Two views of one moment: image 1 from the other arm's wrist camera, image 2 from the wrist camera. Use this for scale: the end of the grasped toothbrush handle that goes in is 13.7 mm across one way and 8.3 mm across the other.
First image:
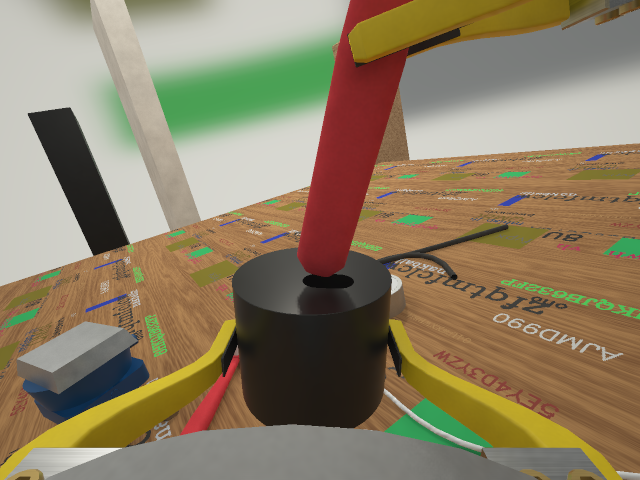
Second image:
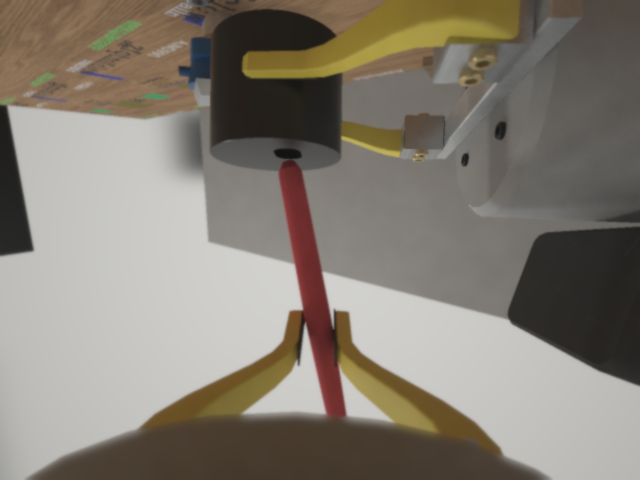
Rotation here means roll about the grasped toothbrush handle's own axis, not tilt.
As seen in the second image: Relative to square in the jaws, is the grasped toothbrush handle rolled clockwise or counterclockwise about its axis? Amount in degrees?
1.4° counterclockwise
